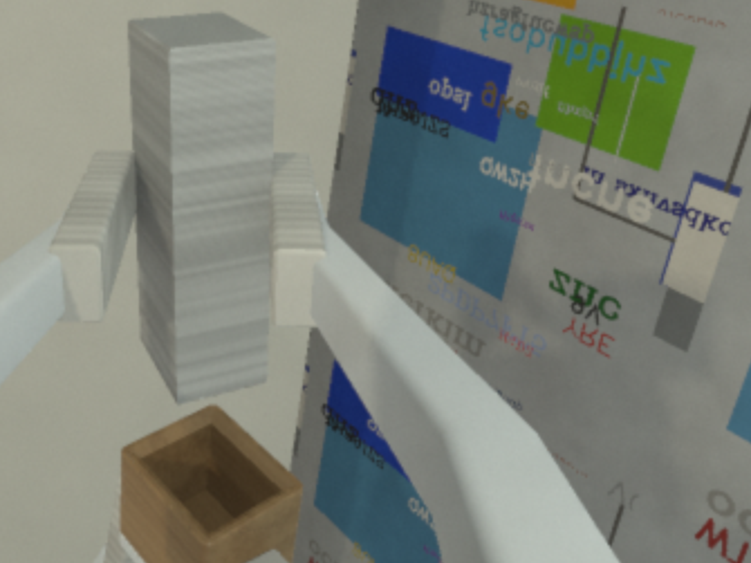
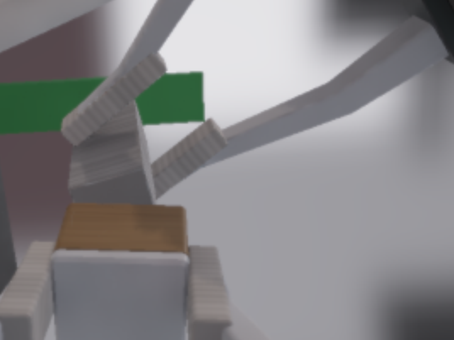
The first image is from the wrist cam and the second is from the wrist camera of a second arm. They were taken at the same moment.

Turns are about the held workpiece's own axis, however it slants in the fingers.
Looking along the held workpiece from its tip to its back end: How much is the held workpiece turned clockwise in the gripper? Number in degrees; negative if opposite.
24

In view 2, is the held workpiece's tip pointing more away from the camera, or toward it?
toward

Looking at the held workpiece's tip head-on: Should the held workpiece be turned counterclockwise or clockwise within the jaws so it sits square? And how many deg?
24° counterclockwise

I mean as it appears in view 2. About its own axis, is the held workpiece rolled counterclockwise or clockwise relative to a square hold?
clockwise
